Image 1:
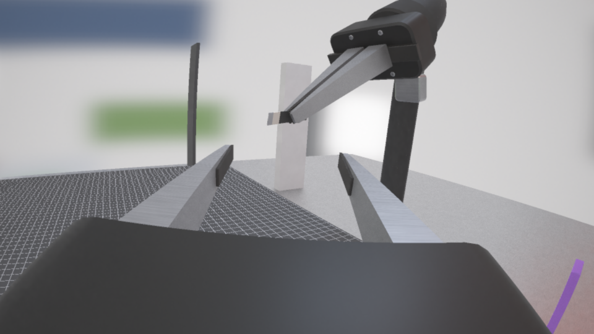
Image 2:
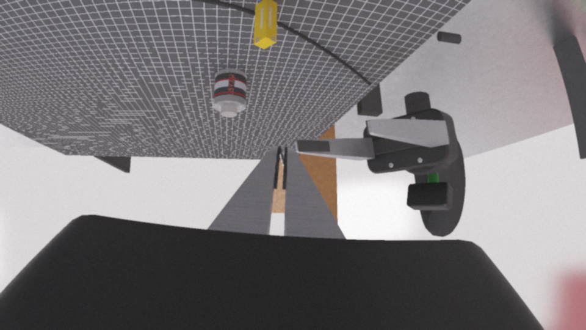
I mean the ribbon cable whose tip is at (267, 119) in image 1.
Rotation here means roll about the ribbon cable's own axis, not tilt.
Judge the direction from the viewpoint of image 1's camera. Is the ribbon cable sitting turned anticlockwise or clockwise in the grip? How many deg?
clockwise, 18°

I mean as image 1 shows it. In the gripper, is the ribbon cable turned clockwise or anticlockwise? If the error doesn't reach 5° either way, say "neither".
clockwise
